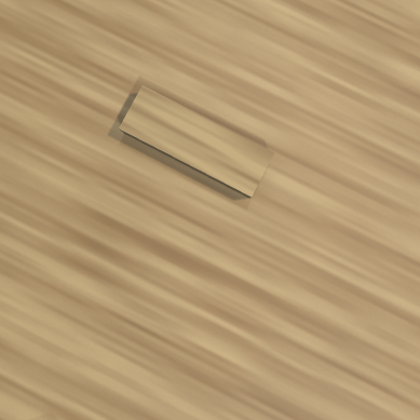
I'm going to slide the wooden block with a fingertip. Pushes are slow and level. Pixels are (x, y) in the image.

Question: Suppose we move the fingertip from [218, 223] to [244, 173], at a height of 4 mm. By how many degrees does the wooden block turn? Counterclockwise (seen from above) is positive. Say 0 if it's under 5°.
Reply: 28
